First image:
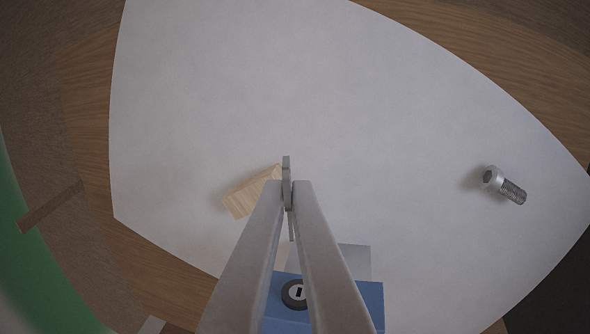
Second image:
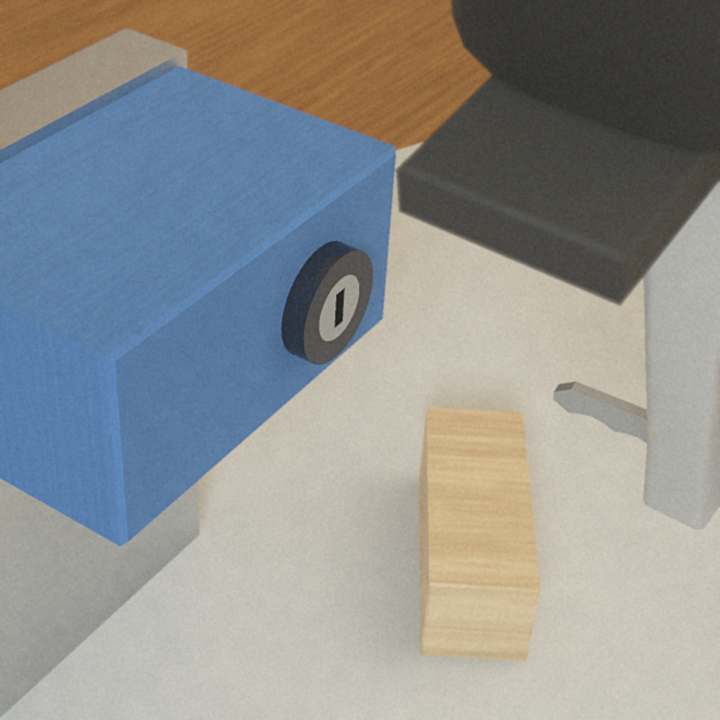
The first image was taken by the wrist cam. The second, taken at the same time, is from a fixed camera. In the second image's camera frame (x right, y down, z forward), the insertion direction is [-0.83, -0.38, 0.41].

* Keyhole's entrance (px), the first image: [299, 292]
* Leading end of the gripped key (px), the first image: [291, 240]
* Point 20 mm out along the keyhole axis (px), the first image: [298, 270]
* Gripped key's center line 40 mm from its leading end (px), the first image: [286, 169]
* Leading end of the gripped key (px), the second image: [555, 391]
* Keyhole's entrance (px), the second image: [339, 308]
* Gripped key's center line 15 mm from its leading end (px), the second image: [638, 424]
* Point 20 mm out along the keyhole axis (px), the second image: [434, 349]
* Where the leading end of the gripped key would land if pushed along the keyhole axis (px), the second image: [350, 302]
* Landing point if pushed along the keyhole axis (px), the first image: [293, 290]
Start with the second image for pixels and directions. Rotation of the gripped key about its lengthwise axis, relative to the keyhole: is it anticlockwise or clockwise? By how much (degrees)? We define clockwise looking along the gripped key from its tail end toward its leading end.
Anticlockwise, 12.3 degrees
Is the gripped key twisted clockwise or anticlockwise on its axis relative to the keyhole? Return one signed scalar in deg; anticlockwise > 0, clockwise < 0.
12.3
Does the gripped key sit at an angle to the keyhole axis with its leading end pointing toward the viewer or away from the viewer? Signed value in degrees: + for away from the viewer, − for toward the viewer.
-1.9
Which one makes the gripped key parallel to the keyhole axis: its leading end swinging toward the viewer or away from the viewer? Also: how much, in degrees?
Away, 1.9 degrees
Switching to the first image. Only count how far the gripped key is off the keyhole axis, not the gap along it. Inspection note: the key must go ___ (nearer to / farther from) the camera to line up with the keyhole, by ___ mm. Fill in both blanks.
Nearer to, 1.8 mm
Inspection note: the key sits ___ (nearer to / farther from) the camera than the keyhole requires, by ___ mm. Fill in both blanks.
Farther from, 1.8 mm
